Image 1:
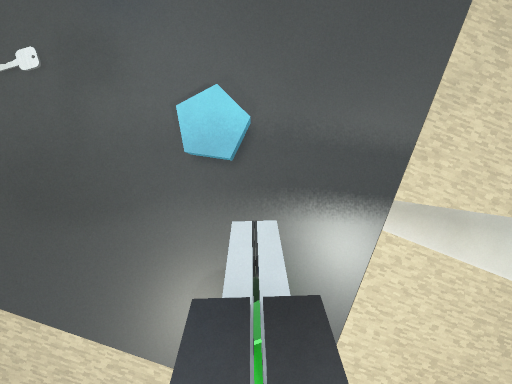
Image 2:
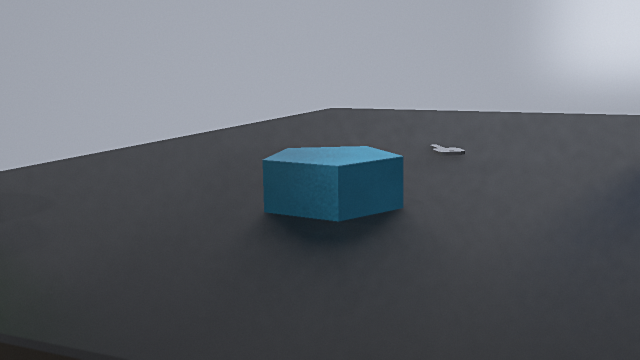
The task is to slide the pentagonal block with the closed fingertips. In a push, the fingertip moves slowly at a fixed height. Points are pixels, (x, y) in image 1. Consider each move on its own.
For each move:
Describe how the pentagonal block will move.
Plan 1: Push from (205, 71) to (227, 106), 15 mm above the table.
It slides, and turns clockwise by about 35° (seen from above).
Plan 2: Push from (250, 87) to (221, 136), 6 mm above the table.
It slides, and turns clockwise by about 35° (seen from above).
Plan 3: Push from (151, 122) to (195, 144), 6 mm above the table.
It slides, and turns counterclockwise by about 20° (seen from above).
